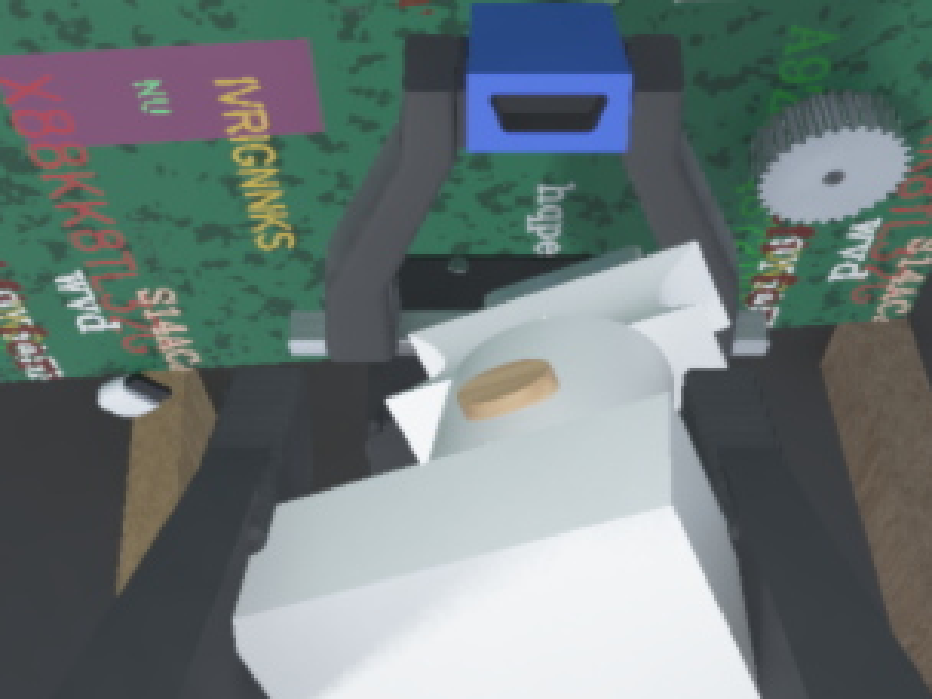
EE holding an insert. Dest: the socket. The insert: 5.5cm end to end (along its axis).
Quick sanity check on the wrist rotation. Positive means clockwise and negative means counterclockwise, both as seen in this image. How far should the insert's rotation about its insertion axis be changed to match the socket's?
23.8°

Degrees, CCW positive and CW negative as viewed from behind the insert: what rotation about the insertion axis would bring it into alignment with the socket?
-23.8°

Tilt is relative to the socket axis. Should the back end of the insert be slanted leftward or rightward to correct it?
It should be slanted rightward.

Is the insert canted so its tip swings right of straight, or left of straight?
Right

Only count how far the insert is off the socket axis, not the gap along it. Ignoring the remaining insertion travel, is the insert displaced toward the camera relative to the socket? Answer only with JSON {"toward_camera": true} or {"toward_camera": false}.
{"toward_camera": true}
